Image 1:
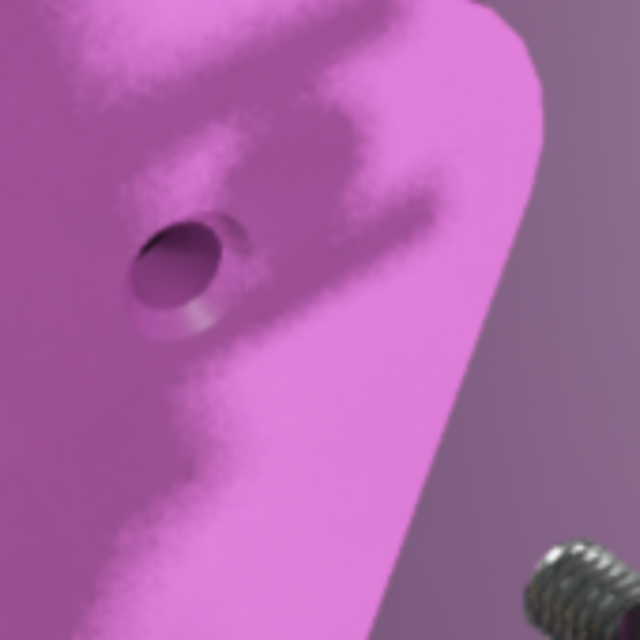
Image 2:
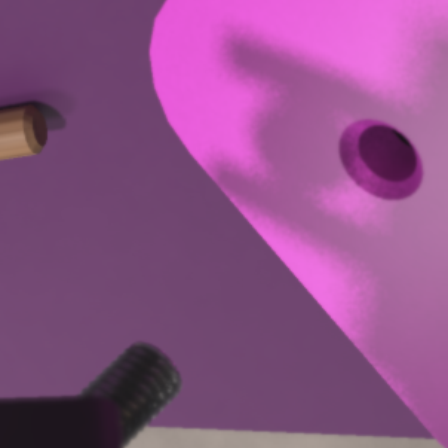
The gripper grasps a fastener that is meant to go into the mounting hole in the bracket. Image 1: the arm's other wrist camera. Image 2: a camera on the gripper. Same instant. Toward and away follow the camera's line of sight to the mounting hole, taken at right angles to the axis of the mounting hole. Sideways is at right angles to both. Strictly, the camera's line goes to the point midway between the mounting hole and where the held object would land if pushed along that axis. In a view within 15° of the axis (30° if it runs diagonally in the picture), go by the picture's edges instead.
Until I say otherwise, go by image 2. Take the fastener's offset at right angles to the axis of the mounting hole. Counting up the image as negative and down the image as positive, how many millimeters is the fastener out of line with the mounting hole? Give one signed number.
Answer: -0.8 mm
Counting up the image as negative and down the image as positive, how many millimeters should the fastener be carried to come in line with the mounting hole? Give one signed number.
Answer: +0.8 mm
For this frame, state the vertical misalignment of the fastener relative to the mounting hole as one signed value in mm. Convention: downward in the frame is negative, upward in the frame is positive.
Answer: +0.8 mm
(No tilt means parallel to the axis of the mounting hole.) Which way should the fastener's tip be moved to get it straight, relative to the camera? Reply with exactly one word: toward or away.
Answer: away
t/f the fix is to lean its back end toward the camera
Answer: true
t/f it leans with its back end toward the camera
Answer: false
